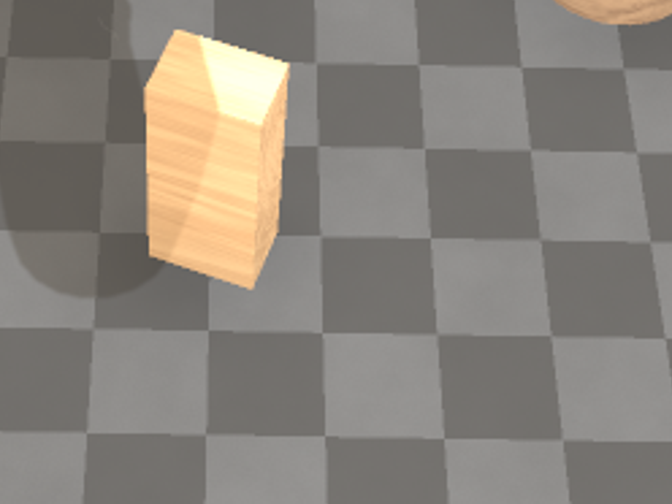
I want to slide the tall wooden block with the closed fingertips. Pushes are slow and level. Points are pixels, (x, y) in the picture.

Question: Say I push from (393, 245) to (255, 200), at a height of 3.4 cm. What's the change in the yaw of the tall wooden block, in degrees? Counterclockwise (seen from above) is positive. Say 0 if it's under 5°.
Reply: 0
